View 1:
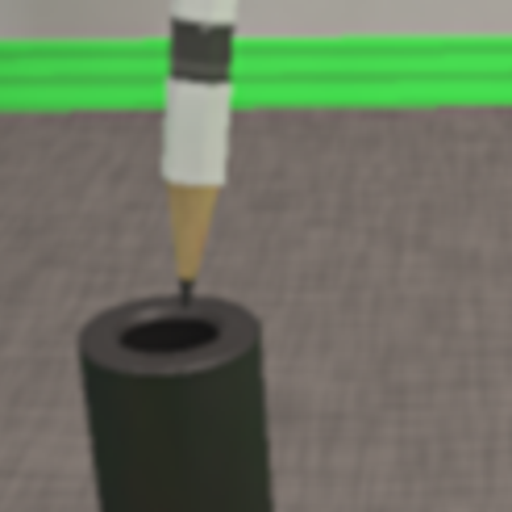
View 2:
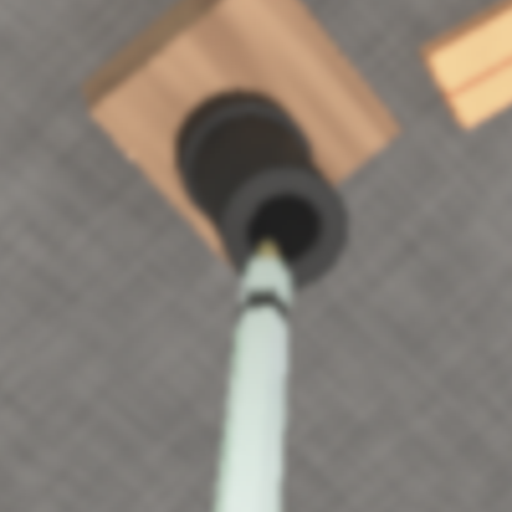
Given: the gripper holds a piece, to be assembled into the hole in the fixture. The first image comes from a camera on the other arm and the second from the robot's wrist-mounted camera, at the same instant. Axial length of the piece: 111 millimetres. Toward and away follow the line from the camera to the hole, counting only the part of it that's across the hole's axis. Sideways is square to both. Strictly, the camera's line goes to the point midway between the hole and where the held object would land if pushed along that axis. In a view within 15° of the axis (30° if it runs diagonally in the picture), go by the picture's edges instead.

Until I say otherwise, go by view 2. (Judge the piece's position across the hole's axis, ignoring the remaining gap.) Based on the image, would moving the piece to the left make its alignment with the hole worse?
Yes

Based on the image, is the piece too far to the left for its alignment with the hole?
Yes

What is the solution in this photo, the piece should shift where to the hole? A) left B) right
B

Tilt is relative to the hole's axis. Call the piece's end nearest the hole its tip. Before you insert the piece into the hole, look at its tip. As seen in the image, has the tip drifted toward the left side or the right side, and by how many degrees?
The right side, 12 degrees

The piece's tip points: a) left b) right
b

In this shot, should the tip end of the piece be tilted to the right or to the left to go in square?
It should be tilted to the left.
